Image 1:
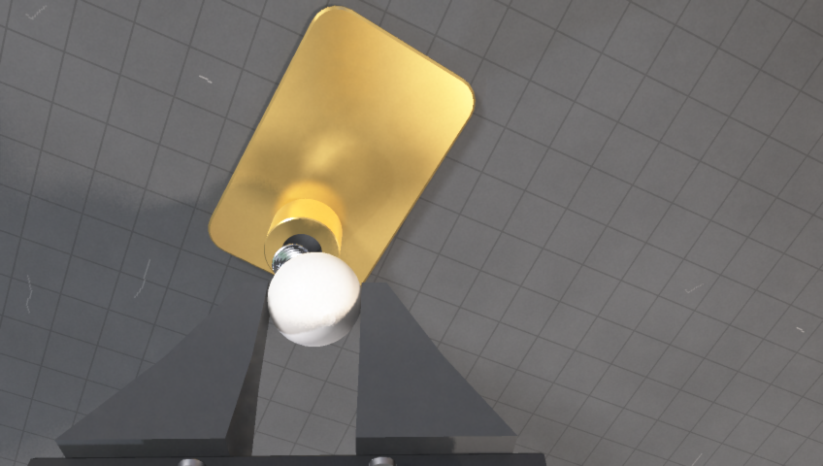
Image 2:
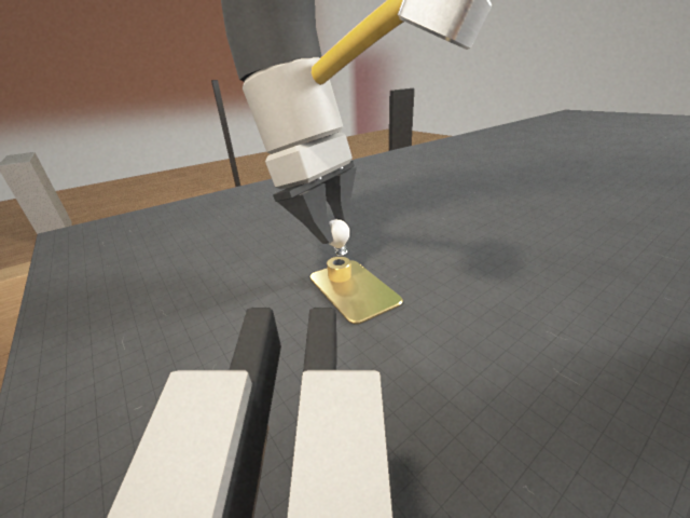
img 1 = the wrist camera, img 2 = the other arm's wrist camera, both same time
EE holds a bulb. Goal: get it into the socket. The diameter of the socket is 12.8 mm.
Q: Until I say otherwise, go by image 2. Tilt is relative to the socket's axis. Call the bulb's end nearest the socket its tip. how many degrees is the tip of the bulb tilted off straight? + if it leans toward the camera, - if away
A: -19.3°

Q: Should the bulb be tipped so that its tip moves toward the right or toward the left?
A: Its tip should move toward the left.

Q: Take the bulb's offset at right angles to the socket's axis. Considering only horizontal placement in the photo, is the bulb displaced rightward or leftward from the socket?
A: It's displaced rightward.

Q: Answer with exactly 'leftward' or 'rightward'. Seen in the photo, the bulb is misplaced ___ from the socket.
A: rightward

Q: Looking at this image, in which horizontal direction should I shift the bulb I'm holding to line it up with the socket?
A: To the left.
